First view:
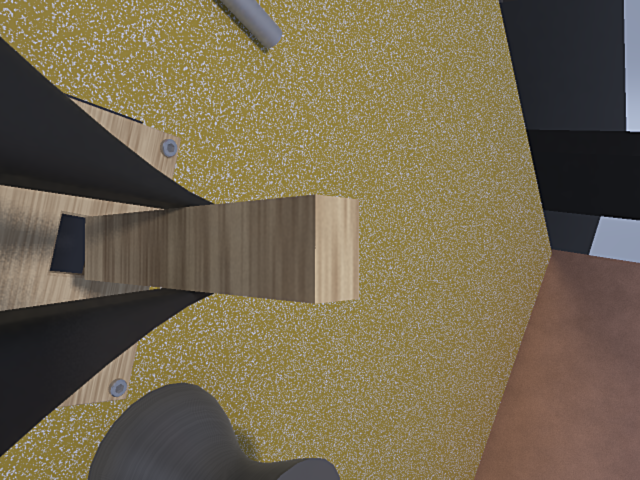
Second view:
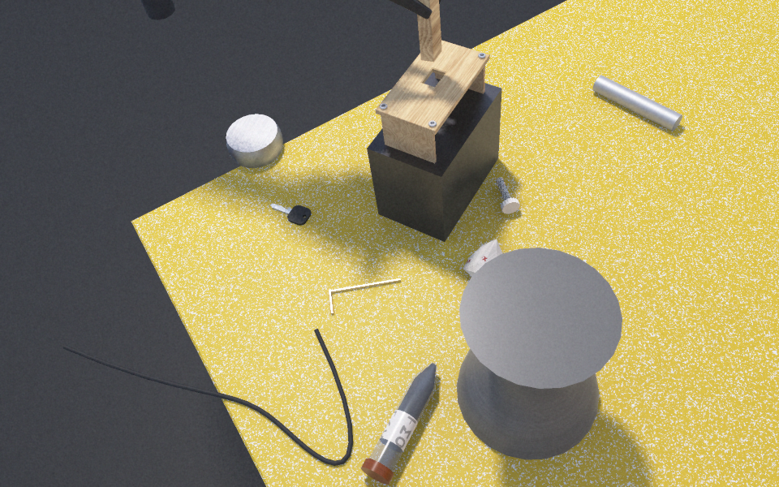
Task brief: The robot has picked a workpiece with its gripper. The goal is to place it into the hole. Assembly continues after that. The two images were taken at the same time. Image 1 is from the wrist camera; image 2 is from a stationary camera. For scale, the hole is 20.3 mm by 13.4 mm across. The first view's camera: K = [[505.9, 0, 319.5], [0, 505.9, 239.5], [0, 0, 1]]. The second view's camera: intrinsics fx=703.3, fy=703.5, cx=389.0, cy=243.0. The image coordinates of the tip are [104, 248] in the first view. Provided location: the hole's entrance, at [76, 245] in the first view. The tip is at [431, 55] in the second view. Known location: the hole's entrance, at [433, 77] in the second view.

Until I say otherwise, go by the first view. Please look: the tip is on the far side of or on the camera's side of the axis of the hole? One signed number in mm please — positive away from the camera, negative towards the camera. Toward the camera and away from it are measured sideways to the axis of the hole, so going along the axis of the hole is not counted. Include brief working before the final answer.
The first view: tip at [104, 248], hole at [76, 245]
The second view: tip at [431, 55], hole at [433, 77]
Let g be the gap along the axis, d the offset away from the first view's camera, and s the offset downward in the first view
s ≈ -2.1 mm
In the first view it looks 7.9 mm out along the axis: 0.46 g + 0.89 d + 0.01 s = 7.9
In the second view it looks 18.8 mm out along the axis: 0.74 g - 0.44 d - 0.51 s = 18.8
Solving: g = 22.4 mm, d = -2.7 mm
Answer: -2.7

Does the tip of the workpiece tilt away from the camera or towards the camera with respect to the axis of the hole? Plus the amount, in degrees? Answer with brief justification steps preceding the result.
Tip at [104, 248]
50 mm back along its center line: [193, 248]
If it were straight, that would be at [206, 279]
The difference has a component of 19.8 px towards the camera
At about 3.11 px/mm, that's 19.8 / 3.11 = 6.4 mm
Its tail end leans asin(6.4 / 50) = 7° that way, so its tip points away from the camera
Answer: 7° away

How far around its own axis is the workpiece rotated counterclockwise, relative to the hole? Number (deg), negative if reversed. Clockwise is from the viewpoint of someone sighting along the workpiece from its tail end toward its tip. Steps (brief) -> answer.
Across its tip, its midline runs from [104, 278] to [105, 217]
Matched to the hole, that would run from [100, 278] to [109, 218]
So it's rolled about 7° counterclockwise
Answer: +7
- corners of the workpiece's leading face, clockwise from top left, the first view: [85, 216], [124, 218], [123, 278], [84, 279]
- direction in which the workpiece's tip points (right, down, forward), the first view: [-0.73, 0.01, 0.68]
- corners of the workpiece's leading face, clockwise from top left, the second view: [429, 49], [442, 50], [434, 61], [420, 60]
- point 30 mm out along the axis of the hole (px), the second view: [432, 51]
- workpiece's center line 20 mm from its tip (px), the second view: [430, 34]
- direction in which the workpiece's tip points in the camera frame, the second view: [0.11, 0.70, 0.70]
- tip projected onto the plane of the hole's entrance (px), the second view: [432, 74]
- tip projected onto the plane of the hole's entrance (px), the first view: [71, 237]
